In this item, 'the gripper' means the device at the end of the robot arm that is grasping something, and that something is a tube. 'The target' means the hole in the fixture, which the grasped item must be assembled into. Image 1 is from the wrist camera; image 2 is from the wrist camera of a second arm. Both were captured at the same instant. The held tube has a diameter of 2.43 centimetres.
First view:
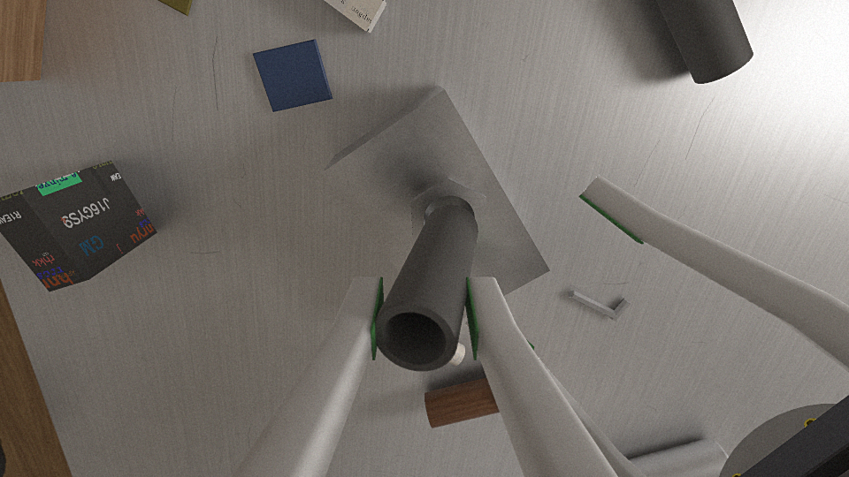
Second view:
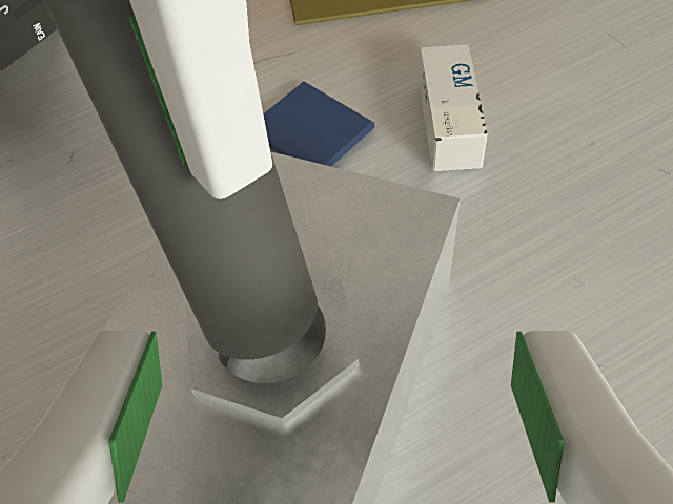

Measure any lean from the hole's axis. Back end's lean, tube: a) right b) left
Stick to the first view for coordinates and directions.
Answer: b

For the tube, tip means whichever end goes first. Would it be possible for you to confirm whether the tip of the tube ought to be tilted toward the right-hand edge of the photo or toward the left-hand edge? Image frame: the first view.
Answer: It ought to be tilted toward the left-hand edge.

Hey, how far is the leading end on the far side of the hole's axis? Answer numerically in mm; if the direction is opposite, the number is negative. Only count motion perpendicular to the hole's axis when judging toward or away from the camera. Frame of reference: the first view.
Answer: 1
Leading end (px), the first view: [451, 230]
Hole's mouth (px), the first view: [449, 220]
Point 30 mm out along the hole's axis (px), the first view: [456, 247]
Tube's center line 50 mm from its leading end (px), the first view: [432, 286]
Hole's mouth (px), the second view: [269, 331]
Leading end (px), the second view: [259, 312]
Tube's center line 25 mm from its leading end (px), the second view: [225, 224]
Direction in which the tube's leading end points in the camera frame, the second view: [0.19, 0.70, 0.68]
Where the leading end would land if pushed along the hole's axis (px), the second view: [265, 334]
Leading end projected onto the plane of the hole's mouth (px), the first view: [449, 222]
